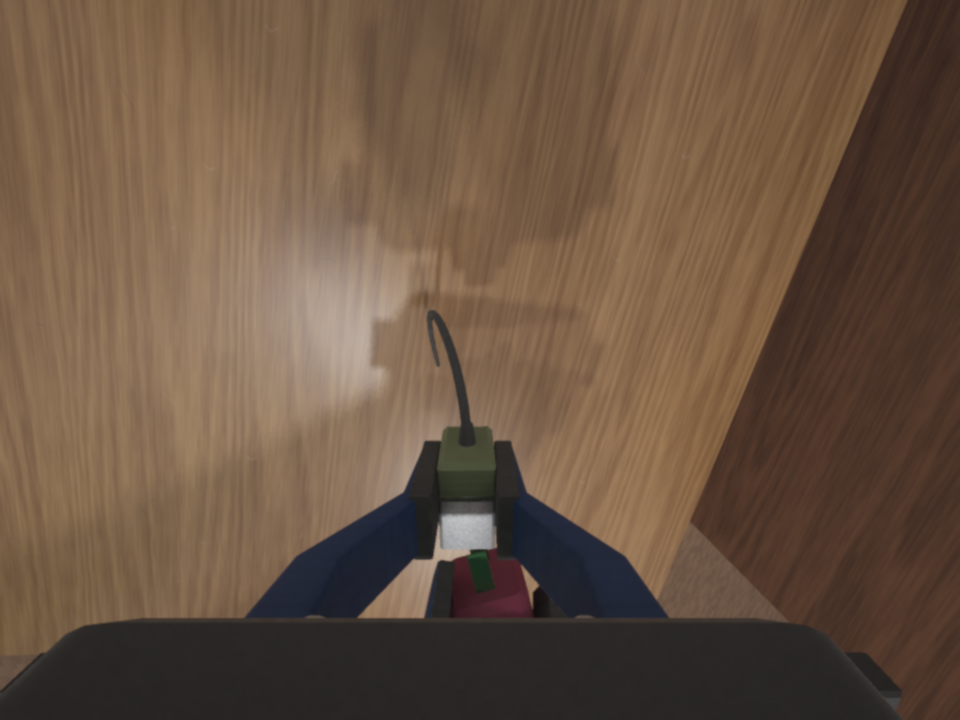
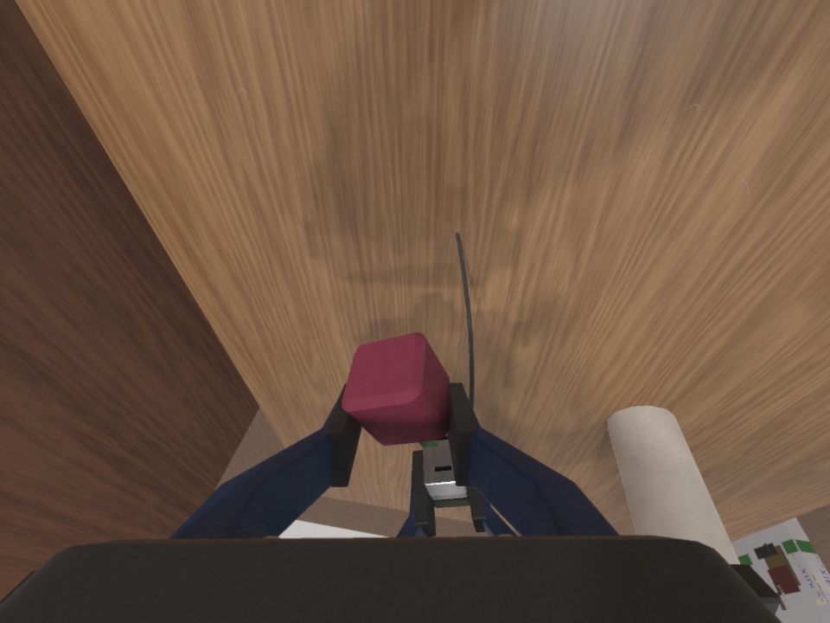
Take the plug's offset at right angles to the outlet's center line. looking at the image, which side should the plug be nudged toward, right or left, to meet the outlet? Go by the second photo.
right

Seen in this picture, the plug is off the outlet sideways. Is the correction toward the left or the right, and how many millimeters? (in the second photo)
Toward the right, 0.9 mm

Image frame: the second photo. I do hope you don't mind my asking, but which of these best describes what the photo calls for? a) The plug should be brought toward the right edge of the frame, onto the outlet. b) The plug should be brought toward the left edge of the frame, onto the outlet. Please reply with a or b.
a

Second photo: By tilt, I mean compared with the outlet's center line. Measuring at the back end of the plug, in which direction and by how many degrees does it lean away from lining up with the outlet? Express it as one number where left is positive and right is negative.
+11°

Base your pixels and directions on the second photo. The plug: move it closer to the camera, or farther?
Closer

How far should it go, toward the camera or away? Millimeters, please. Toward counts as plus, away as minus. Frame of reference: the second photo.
+4.7 mm

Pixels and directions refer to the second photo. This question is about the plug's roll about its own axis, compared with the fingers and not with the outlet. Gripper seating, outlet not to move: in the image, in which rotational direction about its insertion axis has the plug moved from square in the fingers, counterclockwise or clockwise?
Clockwise

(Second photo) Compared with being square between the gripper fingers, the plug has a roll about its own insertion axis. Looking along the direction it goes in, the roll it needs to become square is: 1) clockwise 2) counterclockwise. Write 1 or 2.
2

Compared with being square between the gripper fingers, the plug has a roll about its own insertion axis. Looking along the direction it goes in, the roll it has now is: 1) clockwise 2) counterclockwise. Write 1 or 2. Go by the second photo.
1

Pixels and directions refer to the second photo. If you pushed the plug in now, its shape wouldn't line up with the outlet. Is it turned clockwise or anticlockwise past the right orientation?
It's turned clockwise past it.
